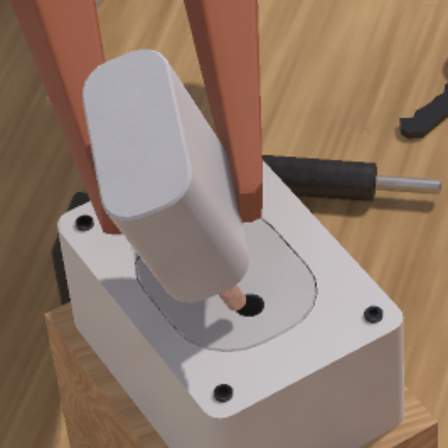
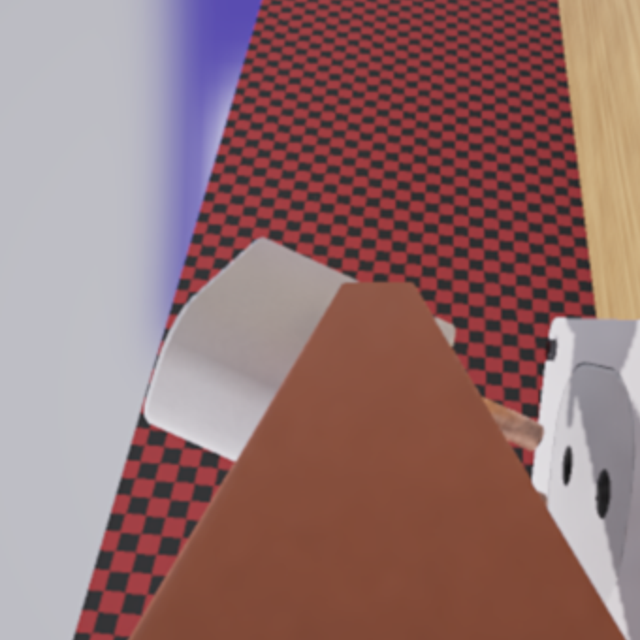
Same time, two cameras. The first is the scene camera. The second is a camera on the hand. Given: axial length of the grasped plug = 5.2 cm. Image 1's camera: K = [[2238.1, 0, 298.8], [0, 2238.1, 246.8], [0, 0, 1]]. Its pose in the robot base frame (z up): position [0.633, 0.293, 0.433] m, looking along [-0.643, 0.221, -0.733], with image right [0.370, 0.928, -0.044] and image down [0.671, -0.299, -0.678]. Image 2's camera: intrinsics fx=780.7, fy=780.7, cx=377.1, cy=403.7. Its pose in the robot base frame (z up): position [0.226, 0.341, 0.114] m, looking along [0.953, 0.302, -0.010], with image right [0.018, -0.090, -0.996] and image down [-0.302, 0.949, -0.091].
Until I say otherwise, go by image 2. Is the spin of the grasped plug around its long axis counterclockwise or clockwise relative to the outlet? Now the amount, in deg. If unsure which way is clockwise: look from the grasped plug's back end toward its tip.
Clockwise, 23 degrees
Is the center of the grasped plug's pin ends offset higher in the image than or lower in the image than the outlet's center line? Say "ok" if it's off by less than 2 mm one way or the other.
ok
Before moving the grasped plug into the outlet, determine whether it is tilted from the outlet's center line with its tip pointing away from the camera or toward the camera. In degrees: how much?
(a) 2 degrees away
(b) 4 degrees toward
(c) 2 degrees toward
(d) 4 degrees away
d
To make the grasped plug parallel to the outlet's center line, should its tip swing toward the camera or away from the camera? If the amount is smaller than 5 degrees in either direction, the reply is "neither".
neither
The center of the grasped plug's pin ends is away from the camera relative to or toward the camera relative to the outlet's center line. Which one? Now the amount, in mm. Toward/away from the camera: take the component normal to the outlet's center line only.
Away, 2.0 mm
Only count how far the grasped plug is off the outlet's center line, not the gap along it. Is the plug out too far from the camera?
Yes
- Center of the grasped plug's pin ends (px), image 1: (228, 265)
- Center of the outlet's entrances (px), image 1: (225, 277)
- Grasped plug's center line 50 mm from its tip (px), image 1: (138, 136)
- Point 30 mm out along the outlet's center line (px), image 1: (215, 177)
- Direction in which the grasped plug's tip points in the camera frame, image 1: [0.32, 0.50, 0.81]
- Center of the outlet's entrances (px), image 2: (583, 478)
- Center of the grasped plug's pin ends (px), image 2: (541, 472)
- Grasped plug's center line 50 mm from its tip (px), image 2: (220, 325)
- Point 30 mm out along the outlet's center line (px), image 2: (371, 459)
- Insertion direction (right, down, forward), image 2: [1.00, 0.09, 0.01]
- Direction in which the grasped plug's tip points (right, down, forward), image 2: [0.91, 0.41, 0.04]
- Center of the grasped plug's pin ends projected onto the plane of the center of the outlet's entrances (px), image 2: (579, 475)
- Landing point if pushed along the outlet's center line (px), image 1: (230, 283)
